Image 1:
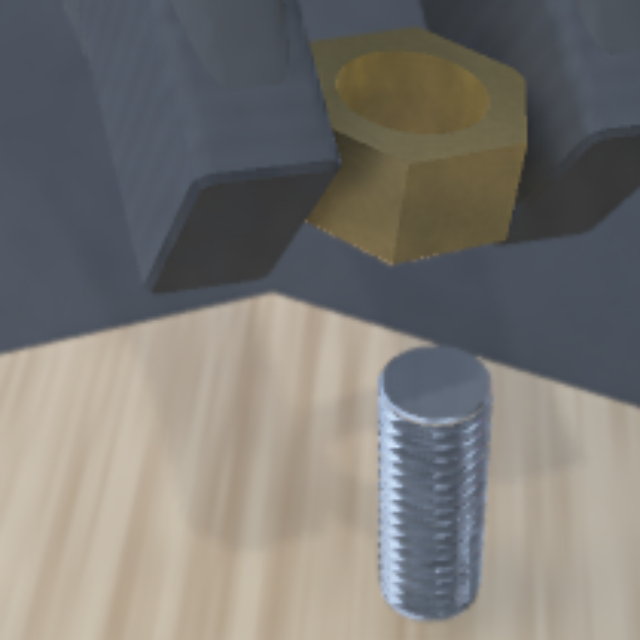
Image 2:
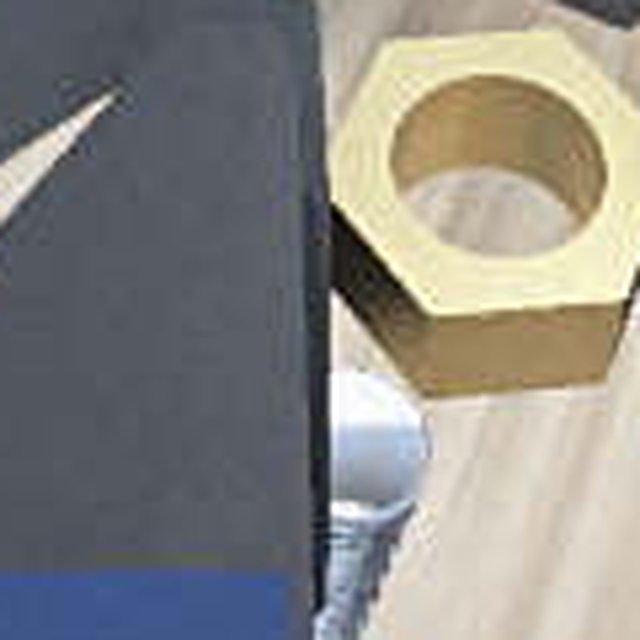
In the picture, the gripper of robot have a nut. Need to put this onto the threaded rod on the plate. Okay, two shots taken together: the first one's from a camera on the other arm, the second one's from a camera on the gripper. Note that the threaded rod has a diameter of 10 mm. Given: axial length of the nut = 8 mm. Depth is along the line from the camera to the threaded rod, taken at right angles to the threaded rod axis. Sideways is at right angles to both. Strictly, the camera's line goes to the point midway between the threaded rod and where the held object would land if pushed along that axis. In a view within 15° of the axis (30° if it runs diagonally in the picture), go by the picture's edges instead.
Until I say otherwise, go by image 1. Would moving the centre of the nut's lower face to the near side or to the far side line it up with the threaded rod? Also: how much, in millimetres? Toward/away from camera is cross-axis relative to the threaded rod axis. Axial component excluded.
Far side, 2.1 mm

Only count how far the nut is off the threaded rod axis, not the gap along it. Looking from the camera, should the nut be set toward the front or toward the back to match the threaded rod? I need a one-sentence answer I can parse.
It should be set toward the back.

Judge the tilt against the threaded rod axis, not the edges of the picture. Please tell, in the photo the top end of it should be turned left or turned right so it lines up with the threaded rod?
left

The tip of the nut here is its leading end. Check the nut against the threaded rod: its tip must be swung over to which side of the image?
Right

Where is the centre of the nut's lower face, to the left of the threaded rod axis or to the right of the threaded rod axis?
Left

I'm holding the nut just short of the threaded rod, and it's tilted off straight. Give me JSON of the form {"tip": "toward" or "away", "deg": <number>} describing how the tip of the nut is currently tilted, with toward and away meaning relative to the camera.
{"tip": "toward", "deg": 2.3}

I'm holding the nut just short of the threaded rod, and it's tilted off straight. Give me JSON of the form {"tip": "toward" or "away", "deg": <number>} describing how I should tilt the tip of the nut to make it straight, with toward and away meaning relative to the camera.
{"tip": "away", "deg": 2.3}

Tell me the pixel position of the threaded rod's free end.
[435, 381]

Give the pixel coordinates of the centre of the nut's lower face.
[397, 192]

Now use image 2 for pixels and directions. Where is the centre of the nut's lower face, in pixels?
[485, 254]

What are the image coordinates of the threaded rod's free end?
[353, 441]

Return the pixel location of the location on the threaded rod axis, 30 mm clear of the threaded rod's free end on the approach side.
[448, 165]

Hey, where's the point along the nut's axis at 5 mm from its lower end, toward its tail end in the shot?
[492, 201]

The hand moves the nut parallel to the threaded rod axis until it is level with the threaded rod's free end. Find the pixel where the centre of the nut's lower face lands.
[415, 435]

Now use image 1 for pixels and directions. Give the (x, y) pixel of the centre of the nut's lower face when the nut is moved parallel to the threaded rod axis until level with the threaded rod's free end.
[396, 397]
